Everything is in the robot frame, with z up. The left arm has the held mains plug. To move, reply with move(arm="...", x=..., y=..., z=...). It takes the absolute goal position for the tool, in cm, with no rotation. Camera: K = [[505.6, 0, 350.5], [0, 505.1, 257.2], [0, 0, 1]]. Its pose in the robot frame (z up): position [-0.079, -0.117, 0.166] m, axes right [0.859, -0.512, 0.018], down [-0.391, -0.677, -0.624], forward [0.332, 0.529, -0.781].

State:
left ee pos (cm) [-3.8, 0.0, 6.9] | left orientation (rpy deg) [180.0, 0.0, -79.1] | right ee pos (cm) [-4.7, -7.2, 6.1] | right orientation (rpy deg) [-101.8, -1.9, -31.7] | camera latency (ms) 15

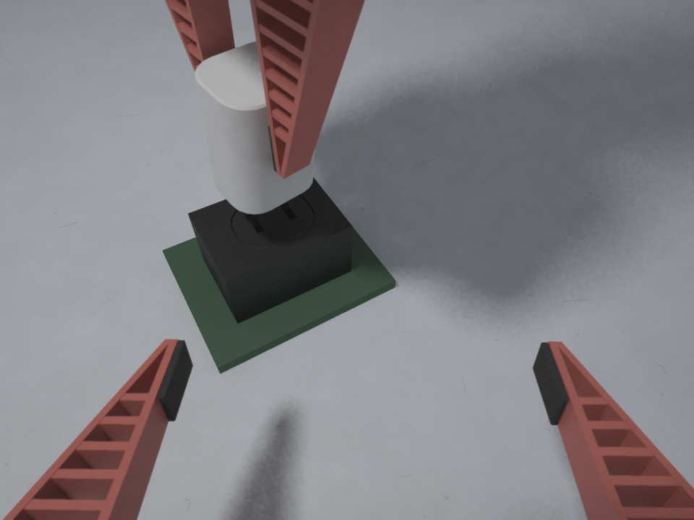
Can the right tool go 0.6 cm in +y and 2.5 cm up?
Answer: move(arm="right", x=-4.7, y=-6.6, z=8.6)
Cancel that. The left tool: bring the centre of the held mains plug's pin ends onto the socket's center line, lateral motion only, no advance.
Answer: move(arm="left", x=-3.6, y=0.0, z=6.9)
